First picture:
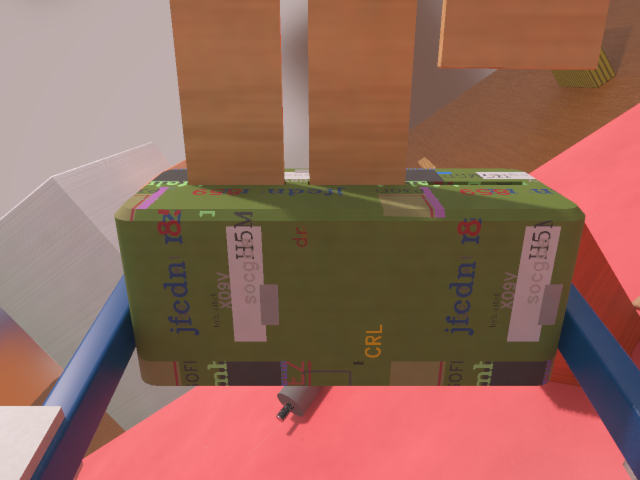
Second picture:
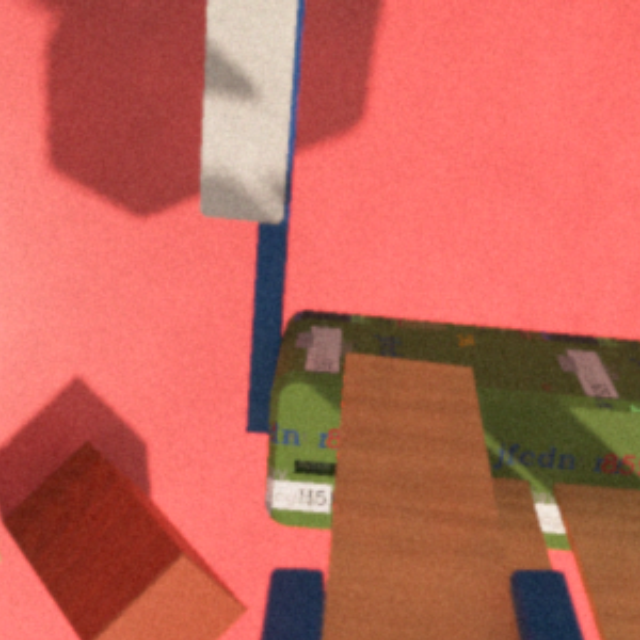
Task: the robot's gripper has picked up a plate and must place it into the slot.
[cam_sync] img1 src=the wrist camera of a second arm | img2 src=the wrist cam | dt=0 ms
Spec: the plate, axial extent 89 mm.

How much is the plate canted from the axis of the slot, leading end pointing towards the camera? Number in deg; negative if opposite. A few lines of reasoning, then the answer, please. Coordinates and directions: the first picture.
If it were straight, the plate would be seen about 88° from end-on
It's seen about 90° from end-on
Its tail end leans 90 - 88 = 2° further from the camera, so its leading end points nearer to the camera
Answer: 2

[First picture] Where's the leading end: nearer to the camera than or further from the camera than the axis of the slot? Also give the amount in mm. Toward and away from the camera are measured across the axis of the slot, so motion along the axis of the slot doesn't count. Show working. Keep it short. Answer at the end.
The first picture: leading end at (515, 68), slot at (476, 183)
The second picture: leading end at (408, 365), slot at (347, 471)
Let g be the gap along the axis, d the offset away from the first picture's camera, and s the offset to the right in the first picture
s ≈ 3.7 mm
In the first picture it looks 15.1 mm out along the axis: 0.97 g + 0.25 d = 15.1
In the second picture it looks -17.0 mm out along the axis: 0.46 g + 0.82 d - 0.34 s = -17.0
Solving: g = 24.0 mm, d = -32.7 mm
Answer: Nearer, 32.7 mm

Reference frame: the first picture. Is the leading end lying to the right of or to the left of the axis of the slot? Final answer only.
Right

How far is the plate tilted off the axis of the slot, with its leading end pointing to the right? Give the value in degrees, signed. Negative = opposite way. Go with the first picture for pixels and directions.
0

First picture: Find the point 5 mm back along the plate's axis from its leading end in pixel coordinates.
(521, 27)

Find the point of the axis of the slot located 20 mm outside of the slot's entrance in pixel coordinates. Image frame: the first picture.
(488, 83)

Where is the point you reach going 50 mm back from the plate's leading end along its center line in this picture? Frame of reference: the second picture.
(416, 538)

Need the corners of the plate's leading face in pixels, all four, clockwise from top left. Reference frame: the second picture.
(346, 351), (471, 366), (469, 379), (344, 364)

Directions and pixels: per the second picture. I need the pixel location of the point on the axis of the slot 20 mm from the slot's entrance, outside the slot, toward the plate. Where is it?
(344, 523)

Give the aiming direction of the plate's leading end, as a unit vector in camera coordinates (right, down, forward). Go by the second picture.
[0.04, -0.52, 0.85]

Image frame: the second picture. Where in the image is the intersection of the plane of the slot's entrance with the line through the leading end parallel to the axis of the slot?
(404, 316)

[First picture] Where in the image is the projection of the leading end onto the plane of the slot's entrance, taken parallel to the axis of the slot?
(491, 239)
